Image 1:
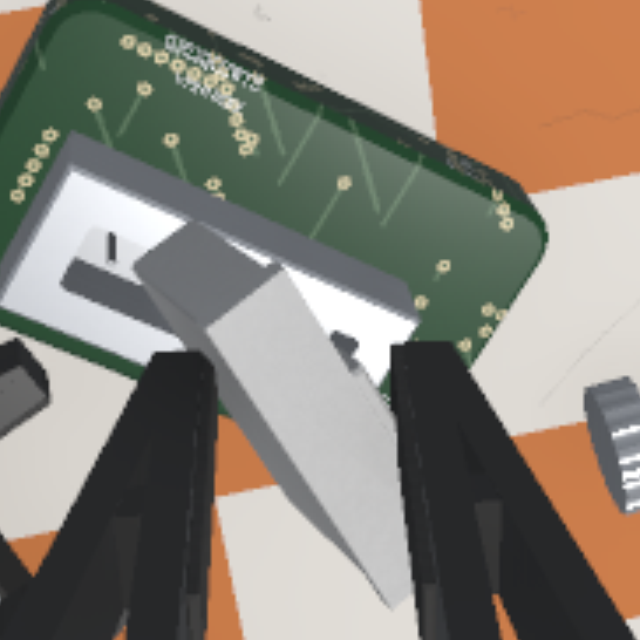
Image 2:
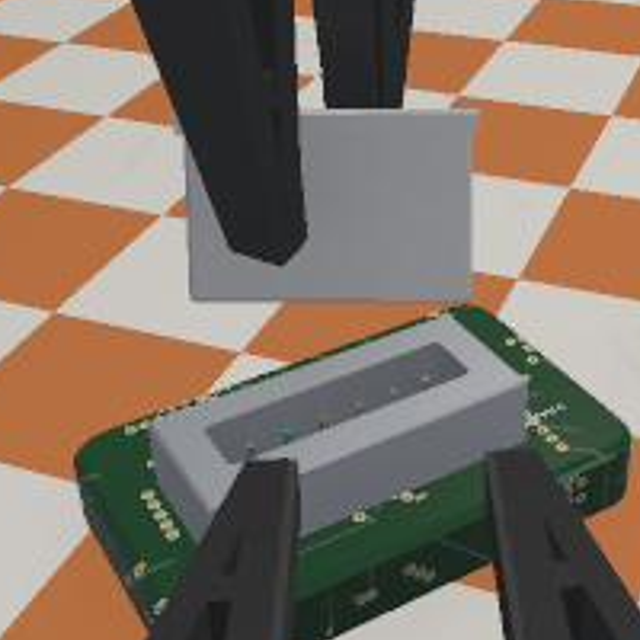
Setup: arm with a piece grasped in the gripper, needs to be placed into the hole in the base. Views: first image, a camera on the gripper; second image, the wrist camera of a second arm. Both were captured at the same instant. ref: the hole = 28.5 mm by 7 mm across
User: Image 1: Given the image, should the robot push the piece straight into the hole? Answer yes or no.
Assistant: No. Swing the piece's tail end 19° left and 7° farther from the camera, pivoting on its leading end. Roll it 32° counterclockwise, as seen from its tail end. Shift the piece 2.0 mm left and 1.2 mm farther from the camera. Then push it straight in.
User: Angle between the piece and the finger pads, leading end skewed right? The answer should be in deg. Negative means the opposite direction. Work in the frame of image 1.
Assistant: -25
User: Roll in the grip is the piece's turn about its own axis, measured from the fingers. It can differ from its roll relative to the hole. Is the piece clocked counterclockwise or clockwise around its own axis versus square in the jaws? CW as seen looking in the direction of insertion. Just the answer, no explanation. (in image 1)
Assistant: counterclockwise
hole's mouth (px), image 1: (213, 314)
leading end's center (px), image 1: (243, 364)
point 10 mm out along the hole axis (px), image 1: (221, 370)
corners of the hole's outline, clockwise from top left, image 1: (91, 224), (361, 341), (325, 399), (57, 286)
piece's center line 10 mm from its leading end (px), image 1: (292, 405)
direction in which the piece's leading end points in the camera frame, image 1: [-0.44, -0.18, 0.88]
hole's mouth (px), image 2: (340, 399)
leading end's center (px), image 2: (332, 295)
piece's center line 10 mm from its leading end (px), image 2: (331, 198)
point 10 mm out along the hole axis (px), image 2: (335, 320)
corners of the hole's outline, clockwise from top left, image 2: (201, 428), (437, 341), (472, 372), (229, 466)
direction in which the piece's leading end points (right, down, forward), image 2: [0.00, 0.98, 0.19]
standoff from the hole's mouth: 11.6 mm
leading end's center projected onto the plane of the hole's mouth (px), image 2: (338, 386)
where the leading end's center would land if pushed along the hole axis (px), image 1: (232, 300)
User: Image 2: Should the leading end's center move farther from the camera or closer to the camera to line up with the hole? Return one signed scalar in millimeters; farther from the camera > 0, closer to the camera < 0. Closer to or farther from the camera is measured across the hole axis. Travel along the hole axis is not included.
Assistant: -2.3
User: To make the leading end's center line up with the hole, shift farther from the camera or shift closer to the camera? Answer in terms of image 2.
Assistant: closer
